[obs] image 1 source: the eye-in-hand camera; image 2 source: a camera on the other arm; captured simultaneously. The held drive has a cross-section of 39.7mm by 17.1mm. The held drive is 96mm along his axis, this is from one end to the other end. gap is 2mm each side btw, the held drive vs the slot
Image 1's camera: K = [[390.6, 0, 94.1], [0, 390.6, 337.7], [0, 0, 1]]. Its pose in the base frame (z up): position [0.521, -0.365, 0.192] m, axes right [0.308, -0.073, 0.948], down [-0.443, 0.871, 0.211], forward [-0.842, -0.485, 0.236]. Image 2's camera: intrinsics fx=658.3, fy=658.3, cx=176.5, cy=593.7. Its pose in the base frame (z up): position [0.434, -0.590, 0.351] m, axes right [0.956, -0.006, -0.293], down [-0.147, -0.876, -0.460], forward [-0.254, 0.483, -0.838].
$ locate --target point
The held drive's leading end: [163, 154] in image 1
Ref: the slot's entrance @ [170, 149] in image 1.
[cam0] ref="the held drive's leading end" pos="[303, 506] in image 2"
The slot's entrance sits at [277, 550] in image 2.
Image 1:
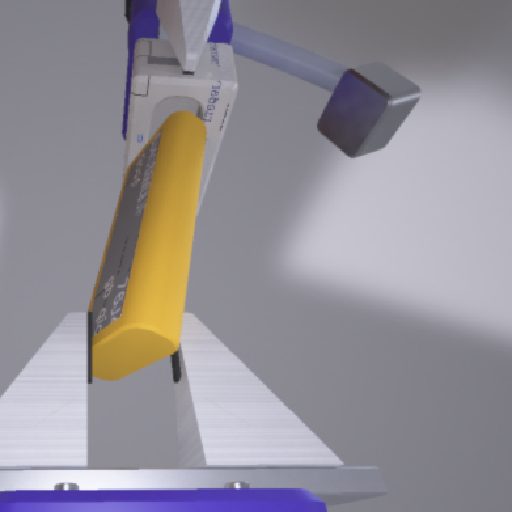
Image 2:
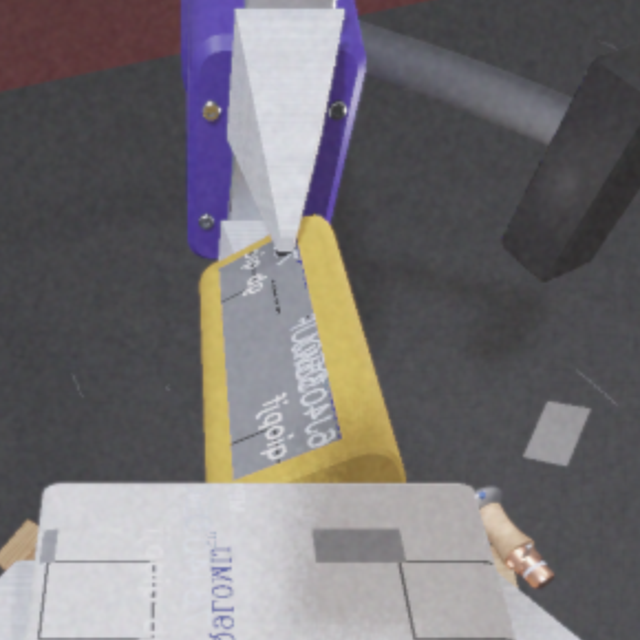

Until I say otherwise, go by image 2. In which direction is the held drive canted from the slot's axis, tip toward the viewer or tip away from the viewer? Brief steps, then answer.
Tip at [303, 506]
50 mm back along its center line: [280, 360]
If it were straight, that would be at [283, 338]
The difference has a component of 20.4 px away from the viewer
At about 3.34 px/mm, that's 20.4 / 3.34 = 6.1 mm
Its back end leans asin(6.1 / 50) = 7° that way, so its tip points toward the viewer
Answer: Toward
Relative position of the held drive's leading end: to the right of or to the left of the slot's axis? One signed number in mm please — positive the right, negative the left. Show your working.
Tip at [303, 506], slot at [277, 550]
Gap along the axis ≈ 13.4 mm
Pushed straight in, it lands at [310, 562]
Its miss has a component of 31.6 px to the right
Scale that way ≈ 5.43 px/mm
Offset = 31.6 / 5.43 = 5.8 mm
Answer: +5.8
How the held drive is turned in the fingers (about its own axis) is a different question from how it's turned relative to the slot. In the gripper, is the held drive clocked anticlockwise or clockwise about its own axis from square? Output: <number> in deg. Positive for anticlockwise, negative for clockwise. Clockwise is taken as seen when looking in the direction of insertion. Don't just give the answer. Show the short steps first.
Across its tip, its midline runs from [217, 536] to [399, 472]
Square in the fingers, that would run from [208, 505] to [398, 506]
So it's rolled about 29° clockwise
Answer: -29
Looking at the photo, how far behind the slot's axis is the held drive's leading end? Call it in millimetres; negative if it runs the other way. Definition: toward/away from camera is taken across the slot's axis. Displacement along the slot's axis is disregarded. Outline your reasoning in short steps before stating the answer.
Image 2: tip at [303, 506], slot at [277, 550]
Image 1: tip at [163, 154], slot at [170, 149]
Let g be the gap along the axis, d the offset away from image 2's camera, and s the offset to the right in image 2
s ≈ 5.8 mm
In image 2 it looks 8.2 mm out along the axis: 0.83 g - 0.55 d + 0.02 s = 8.2
In image 1 it looks -2.8 mm across the axis (right is positive): -0.92 d + 0.39 s = -2.8
Solving: g = 13.4 mm, d = 5.5 mm
Answer: +5.5
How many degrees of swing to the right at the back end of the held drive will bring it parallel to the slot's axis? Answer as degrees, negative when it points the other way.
+1
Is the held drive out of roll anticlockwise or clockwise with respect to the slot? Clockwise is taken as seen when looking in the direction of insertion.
Clockwise
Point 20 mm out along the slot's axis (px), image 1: [171, 179]
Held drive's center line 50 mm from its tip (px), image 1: [145, 242]
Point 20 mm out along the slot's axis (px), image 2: [269, 466]
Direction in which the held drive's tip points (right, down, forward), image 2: [0.00, 0.80, -0.60]
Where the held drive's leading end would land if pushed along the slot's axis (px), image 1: [164, 134]
